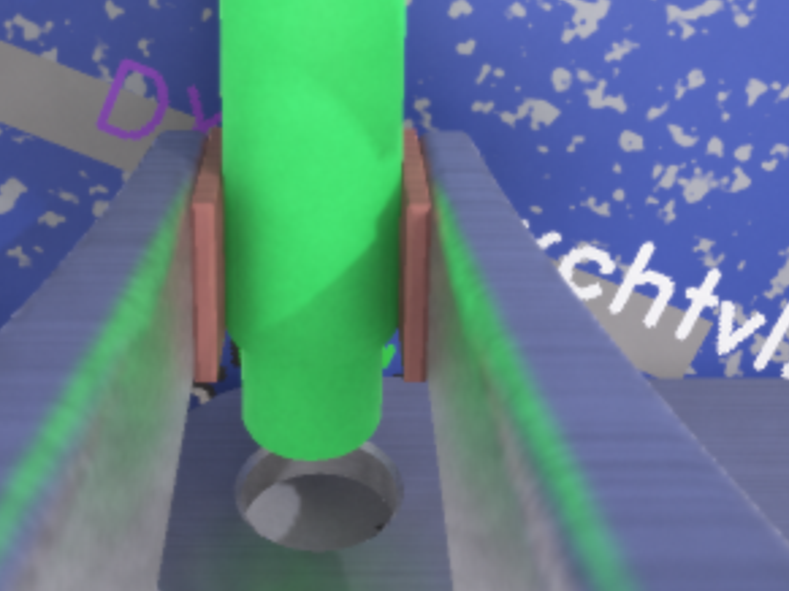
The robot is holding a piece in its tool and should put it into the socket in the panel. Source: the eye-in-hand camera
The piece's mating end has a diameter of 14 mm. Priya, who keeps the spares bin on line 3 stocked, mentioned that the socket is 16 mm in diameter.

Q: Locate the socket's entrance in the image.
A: [319, 486]
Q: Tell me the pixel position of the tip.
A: [312, 415]
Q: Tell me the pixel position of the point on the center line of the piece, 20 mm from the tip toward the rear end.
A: [312, 233]
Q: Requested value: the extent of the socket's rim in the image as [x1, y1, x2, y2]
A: [241, 435, 397, 545]
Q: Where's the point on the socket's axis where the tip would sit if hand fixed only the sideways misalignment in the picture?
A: [319, 417]
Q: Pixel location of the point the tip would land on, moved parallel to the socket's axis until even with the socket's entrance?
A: [311, 484]
